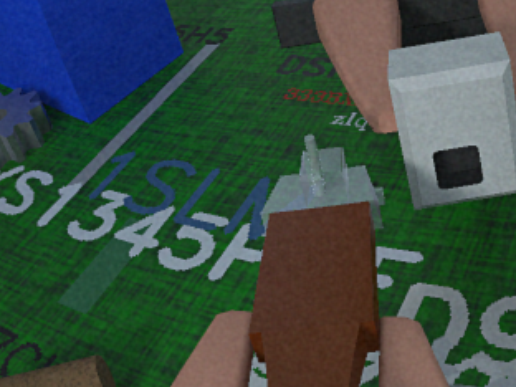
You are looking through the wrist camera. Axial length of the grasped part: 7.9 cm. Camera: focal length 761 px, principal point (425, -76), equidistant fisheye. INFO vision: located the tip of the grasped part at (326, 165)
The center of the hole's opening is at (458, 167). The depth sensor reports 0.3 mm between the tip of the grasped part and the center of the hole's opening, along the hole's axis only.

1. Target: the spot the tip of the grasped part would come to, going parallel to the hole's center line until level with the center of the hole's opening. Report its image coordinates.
(326, 164)
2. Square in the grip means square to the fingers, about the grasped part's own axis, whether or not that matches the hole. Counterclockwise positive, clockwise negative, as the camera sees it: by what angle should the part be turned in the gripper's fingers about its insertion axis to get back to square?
-9°
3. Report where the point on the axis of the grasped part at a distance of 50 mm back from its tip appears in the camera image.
(313, 358)
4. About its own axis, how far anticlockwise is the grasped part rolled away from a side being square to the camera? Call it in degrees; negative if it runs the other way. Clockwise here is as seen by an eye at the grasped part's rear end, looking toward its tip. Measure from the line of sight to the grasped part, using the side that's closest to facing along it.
14
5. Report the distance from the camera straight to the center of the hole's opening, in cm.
14.0 cm
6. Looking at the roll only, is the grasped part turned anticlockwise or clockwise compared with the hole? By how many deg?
Clockwise, 2 deg
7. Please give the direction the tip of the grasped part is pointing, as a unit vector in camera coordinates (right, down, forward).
[-0.08, -0.21, 0.98]
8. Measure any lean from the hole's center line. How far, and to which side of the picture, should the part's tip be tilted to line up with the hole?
3° to the right
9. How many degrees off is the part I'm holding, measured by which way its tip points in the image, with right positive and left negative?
-3°
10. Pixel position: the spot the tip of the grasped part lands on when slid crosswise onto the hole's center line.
(458, 168)
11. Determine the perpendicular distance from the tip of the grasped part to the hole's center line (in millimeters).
24 mm
